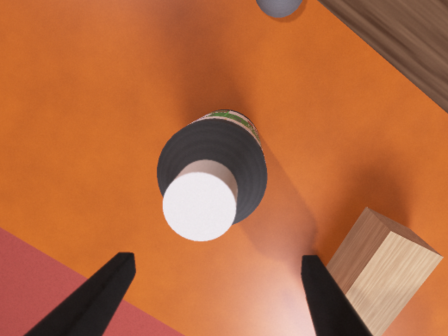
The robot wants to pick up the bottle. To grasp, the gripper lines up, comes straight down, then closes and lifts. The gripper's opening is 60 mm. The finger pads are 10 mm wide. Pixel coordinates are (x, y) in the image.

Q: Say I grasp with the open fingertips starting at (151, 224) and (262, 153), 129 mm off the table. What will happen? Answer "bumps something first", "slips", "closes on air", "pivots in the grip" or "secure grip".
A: secure grip
